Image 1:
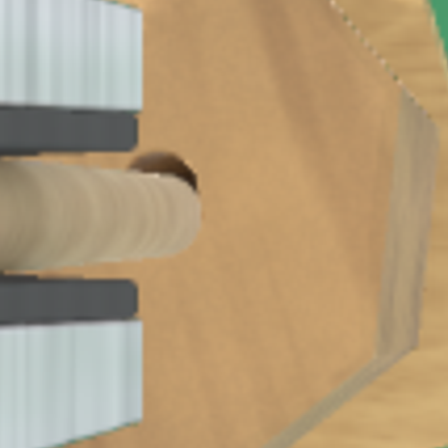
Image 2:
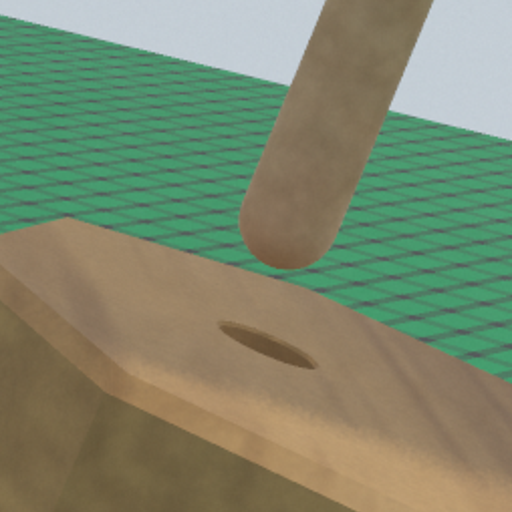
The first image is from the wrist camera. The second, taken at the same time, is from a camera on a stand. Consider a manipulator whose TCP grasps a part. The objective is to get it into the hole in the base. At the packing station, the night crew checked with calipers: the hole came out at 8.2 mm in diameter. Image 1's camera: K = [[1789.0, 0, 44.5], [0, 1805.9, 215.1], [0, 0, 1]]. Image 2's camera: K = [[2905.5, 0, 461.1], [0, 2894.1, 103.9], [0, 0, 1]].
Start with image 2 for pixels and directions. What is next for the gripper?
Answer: Tilt the part's tail end 3 degrees closer to the camera, pivoting on its leading end. Shift the part 2 mm right and 3 mm closer to the camera. Then guide it straight in.
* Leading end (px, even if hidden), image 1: (169, 215)
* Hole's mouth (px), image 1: (158, 192)
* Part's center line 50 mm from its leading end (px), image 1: (31, 215)
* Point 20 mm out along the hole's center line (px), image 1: (108, 180)
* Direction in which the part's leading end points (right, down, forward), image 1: [0.27, 0.00, 0.96]
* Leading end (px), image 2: (270, 265)
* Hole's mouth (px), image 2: (267, 344)
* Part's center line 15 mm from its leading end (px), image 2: (342, 91)
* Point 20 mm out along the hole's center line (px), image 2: (369, 113)
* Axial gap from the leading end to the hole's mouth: 5 mm
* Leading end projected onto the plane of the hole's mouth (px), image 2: (243, 327)
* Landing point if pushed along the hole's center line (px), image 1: (181, 217)
